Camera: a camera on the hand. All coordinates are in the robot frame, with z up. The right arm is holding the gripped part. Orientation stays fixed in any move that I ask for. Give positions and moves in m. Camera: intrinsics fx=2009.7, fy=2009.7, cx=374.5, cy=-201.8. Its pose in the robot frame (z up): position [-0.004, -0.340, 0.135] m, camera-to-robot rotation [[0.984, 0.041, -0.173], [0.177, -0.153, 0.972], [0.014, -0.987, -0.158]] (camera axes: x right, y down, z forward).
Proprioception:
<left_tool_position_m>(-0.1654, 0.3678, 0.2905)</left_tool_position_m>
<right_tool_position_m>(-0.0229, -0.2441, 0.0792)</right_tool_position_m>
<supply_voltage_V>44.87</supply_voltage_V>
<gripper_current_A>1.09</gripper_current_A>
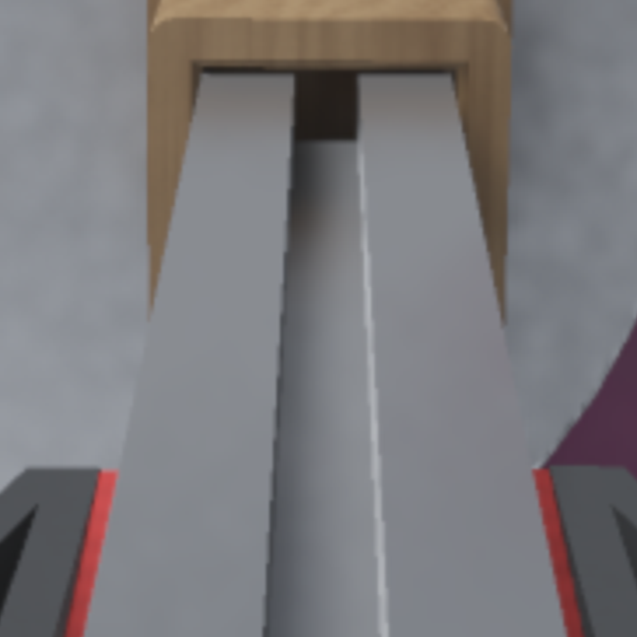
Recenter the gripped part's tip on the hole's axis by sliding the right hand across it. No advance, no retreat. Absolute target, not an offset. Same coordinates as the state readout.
(-0.0226, -0.2440, 0.0792)
